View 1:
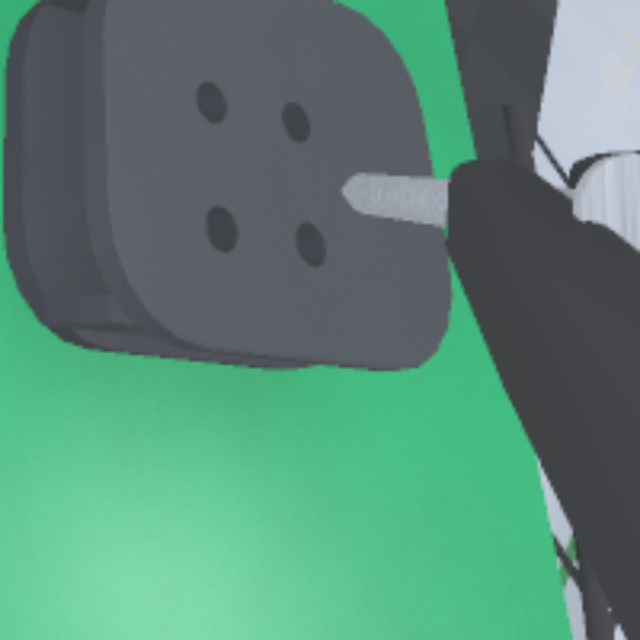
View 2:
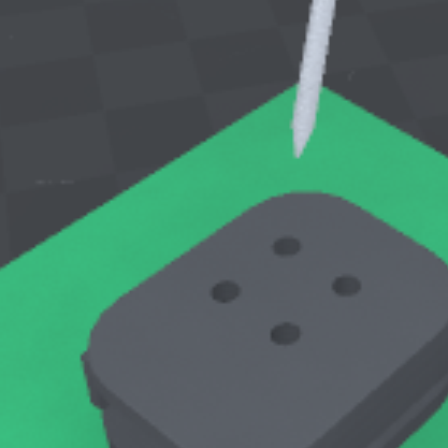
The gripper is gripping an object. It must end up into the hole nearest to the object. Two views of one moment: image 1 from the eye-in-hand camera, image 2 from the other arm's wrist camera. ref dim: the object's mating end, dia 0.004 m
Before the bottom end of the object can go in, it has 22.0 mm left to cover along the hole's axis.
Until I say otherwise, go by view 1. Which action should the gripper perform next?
Tilt the object's tail end 5 degrees toward the top of the picture and 31 degrees away from the viewer, pivoting on its tip. Move the object 2.3 mm toward the bottom of the picture and 2.0 mm away from the viewer. Then push it straight in.
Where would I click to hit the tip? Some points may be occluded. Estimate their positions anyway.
(344, 191)
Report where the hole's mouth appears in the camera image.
(221, 229)
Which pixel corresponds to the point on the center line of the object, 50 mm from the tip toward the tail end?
(614, 222)
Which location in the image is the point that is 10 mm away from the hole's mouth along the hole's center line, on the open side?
(280, 221)
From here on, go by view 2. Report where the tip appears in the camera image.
(297, 157)
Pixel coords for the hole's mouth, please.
(287, 246)
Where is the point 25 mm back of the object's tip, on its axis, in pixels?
(320, 22)
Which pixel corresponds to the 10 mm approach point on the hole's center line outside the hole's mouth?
(284, 208)
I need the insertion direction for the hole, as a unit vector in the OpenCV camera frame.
[-0.05, 0.77, 0.63]
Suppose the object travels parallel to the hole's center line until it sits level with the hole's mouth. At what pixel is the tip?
(302, 244)
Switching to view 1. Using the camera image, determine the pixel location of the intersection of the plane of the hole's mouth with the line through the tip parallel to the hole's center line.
(206, 211)
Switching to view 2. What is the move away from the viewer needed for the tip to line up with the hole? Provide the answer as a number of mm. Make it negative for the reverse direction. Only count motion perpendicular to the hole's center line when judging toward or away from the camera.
-0.3
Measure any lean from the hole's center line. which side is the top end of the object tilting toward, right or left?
right
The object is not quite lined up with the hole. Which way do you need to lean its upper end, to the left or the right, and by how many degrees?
To the left, 13°
